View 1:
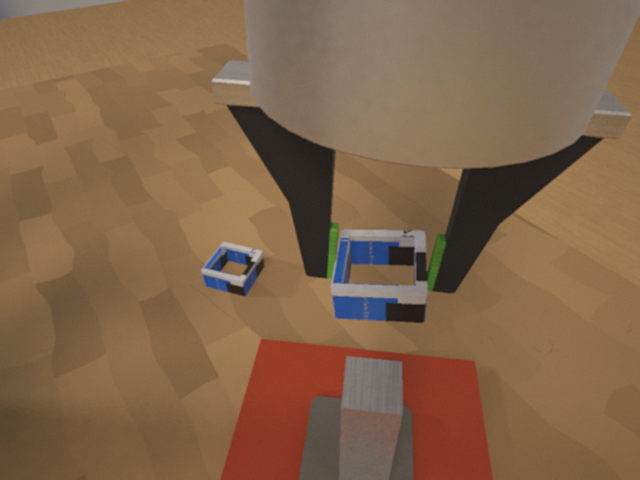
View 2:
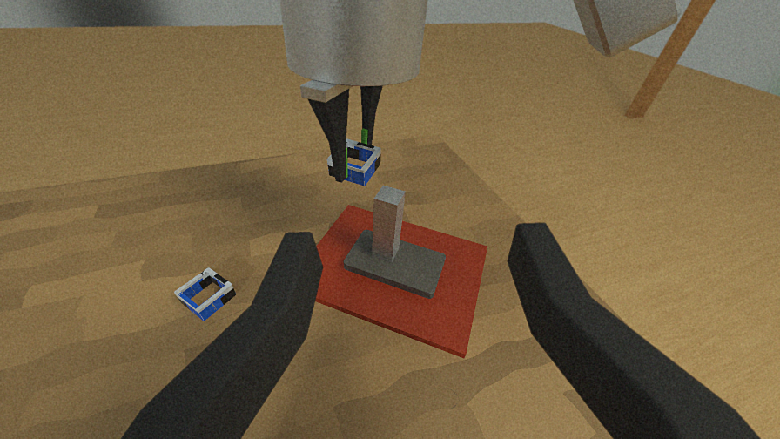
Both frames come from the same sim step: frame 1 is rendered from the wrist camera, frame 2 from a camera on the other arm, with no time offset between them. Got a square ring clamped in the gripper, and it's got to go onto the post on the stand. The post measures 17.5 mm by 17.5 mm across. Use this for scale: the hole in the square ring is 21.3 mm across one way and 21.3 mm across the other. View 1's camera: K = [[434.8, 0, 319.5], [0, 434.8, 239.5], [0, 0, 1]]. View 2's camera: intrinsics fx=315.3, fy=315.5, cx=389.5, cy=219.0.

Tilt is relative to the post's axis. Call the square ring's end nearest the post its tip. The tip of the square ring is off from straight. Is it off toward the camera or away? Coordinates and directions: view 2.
away
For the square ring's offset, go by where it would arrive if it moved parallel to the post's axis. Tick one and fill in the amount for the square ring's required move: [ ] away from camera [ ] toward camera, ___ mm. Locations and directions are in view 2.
Toward camera, 11 mm
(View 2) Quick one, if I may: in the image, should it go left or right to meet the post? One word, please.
right
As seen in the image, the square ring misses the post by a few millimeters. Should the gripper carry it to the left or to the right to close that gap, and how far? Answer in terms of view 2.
To the right, 25 mm
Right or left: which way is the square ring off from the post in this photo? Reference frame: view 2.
It's off to the left.
